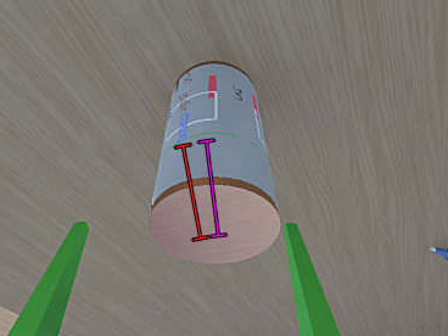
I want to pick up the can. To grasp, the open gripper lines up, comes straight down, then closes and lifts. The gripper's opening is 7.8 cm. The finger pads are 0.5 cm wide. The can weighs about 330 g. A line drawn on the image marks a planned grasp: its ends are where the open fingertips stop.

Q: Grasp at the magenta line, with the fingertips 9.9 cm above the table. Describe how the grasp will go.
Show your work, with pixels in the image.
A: Open fingertips: (206, 141) and (218, 235)
Way in: clear.
The fingers overlap it by 2.3 cm from their tips.
Width at the pads: 6.5 cm
Once gripped, the pads press on it head-on.
Weight: about 330 g
Center of mass: (214, 150), 0.1 cm horizontally from the middle of where it's gripped
The pads can hold that.
Answer: It's held firmly, and lifts cleanly.
